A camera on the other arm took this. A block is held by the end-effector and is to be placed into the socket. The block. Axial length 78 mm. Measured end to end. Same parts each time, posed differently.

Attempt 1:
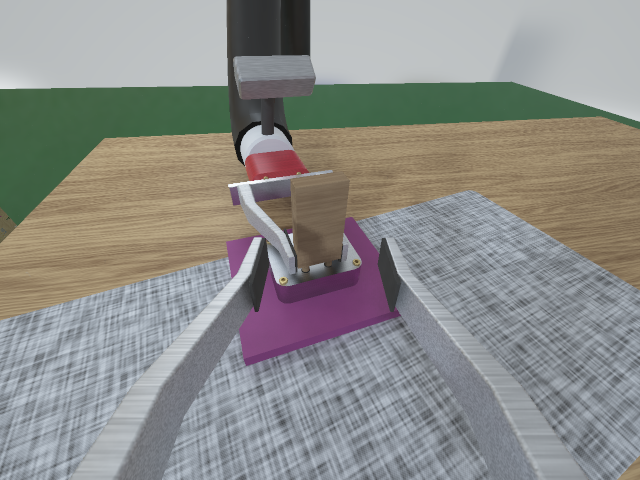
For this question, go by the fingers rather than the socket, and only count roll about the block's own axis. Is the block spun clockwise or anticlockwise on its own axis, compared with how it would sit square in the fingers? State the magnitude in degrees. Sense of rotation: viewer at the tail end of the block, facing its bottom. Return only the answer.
0°
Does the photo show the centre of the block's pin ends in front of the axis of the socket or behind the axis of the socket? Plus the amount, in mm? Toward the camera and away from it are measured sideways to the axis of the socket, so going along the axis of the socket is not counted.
0.0 mm
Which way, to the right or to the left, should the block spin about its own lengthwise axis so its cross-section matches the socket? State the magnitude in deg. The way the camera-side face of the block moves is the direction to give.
0°
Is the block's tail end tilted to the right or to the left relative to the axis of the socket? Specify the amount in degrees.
0°
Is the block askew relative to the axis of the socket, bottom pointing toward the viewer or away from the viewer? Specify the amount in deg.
0°
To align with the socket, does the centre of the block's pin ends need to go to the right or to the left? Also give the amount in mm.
0.0 mm
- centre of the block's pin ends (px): (317, 266)
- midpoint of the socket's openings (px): (317, 266)

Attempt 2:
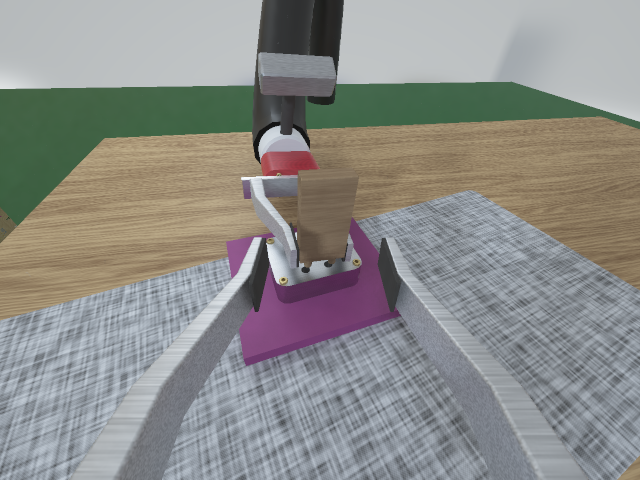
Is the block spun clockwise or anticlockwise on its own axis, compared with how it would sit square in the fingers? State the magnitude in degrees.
0°
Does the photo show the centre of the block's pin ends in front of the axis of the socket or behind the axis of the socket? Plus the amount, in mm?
1.1 mm in front
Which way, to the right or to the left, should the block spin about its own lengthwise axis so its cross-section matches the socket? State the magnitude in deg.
6° right
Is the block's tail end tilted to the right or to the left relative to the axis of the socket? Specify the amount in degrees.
2° right
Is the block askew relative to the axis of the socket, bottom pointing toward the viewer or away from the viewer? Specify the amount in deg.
1° away
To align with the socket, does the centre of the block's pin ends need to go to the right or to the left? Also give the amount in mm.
2.0 mm left
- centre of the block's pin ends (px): (319, 263)
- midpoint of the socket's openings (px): (317, 266)

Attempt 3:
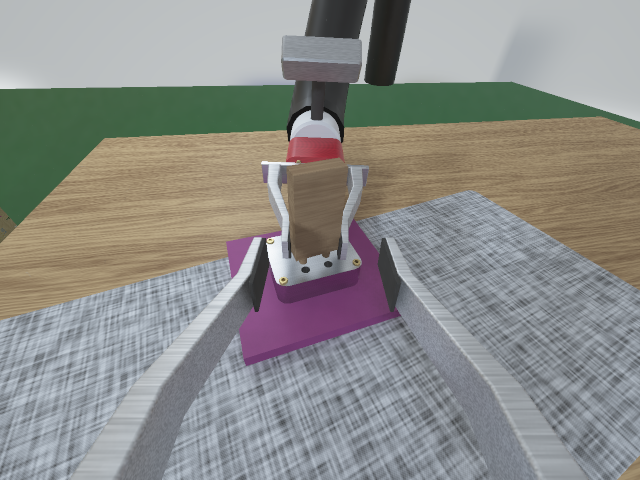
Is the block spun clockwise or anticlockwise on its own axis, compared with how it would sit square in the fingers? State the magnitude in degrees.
23° anticlockwise
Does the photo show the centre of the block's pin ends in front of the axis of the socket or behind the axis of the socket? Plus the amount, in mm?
0.1 mm behind
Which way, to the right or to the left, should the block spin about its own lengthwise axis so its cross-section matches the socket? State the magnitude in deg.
4° left
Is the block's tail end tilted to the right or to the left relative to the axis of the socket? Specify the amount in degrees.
0°
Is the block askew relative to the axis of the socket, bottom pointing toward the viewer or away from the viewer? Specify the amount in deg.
1° away
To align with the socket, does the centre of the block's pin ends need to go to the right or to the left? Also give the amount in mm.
2.1 mm right
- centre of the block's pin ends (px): (314, 258)
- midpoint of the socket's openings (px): (317, 266)

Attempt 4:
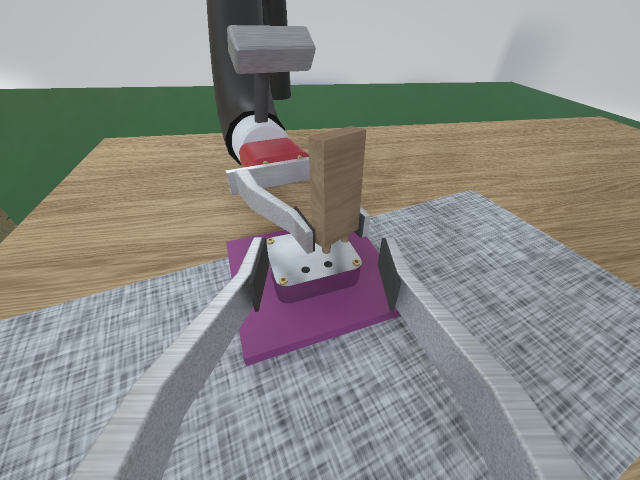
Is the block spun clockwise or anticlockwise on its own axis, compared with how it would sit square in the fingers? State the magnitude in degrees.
18° anticlockwise
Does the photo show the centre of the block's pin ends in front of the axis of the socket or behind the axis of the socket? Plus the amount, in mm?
3.3 mm in front
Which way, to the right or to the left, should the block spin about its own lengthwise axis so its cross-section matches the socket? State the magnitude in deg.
23° left
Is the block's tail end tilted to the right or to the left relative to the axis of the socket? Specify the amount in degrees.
3° left
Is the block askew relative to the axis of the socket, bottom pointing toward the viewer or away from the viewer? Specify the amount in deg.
7° toward
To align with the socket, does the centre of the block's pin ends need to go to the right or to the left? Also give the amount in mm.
13.2 mm left
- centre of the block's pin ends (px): (335, 246)
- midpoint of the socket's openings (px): (317, 266)

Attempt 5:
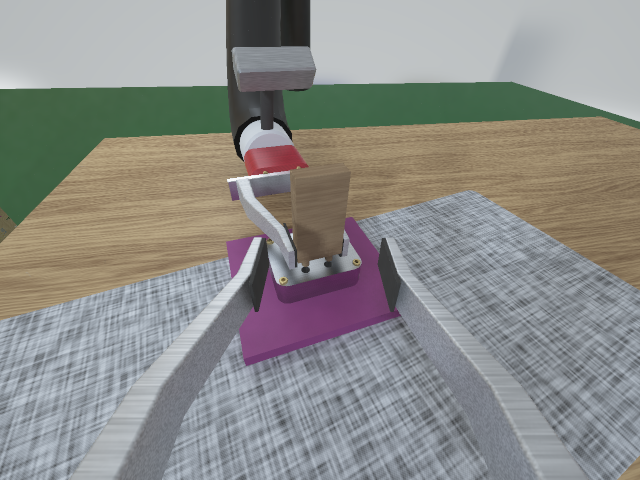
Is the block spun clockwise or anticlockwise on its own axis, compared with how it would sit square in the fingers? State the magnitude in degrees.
0°
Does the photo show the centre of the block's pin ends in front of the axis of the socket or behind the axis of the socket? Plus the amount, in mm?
0.2 mm in front
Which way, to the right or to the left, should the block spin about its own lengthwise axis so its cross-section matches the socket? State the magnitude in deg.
0°
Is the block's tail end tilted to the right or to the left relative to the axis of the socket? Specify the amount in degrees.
0°
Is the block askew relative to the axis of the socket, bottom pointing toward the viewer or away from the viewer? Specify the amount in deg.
0°
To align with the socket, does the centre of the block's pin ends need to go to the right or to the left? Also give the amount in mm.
0.0 mm
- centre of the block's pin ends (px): (317, 261)
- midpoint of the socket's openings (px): (317, 266)
